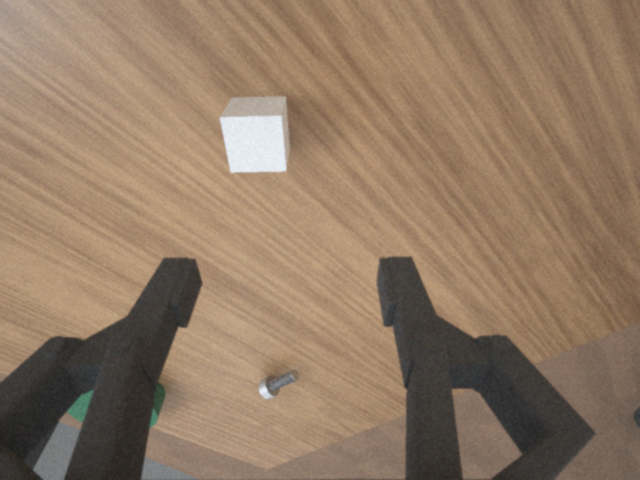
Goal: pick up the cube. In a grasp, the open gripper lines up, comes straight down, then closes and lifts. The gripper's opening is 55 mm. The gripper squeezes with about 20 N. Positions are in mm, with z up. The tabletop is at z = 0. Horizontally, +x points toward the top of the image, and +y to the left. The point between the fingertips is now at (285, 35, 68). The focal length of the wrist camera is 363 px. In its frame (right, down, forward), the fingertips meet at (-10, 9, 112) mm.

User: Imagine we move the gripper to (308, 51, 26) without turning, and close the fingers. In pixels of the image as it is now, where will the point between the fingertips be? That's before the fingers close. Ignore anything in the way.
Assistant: (248, 142)

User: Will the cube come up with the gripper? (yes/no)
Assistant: no
